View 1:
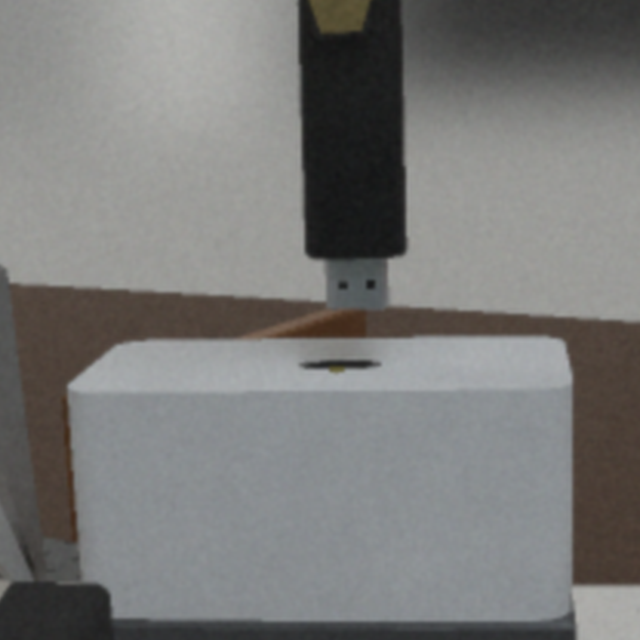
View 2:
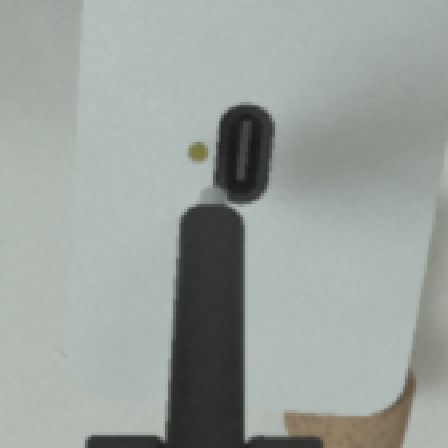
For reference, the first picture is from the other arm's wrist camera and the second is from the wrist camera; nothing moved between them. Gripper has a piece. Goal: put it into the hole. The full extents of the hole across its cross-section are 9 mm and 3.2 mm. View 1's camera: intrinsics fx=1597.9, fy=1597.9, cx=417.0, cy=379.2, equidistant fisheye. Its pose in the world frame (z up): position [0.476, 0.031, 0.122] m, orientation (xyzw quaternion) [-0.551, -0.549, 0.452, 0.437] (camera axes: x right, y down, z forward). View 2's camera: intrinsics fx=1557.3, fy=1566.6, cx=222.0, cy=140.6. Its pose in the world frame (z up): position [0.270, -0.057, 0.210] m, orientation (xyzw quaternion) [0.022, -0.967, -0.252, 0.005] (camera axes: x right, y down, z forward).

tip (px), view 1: (357, 308)
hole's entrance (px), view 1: (340, 364)
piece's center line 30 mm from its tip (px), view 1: (351, 81)
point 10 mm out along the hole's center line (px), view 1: (338, 292)
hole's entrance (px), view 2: (243, 154)
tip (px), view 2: (212, 222)
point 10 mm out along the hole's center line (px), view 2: (244, 209)
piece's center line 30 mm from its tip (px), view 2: (206, 432)
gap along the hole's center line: 8.2 mm
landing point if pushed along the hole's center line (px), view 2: (213, 177)
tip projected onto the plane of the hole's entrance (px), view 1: (359, 368)
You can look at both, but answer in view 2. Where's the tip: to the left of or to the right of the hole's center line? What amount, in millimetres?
left, 3.0 mm
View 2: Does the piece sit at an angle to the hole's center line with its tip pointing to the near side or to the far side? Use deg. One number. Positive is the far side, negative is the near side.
0
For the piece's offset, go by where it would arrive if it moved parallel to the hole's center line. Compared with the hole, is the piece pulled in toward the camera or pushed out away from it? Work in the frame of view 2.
Pushed out
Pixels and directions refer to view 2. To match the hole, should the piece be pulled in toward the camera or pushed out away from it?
Pulled in
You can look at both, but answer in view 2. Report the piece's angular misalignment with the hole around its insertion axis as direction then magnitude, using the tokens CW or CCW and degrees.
CCW 4
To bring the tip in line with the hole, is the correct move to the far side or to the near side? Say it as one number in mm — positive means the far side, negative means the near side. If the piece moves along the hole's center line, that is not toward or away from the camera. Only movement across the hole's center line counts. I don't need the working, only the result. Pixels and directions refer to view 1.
3.0
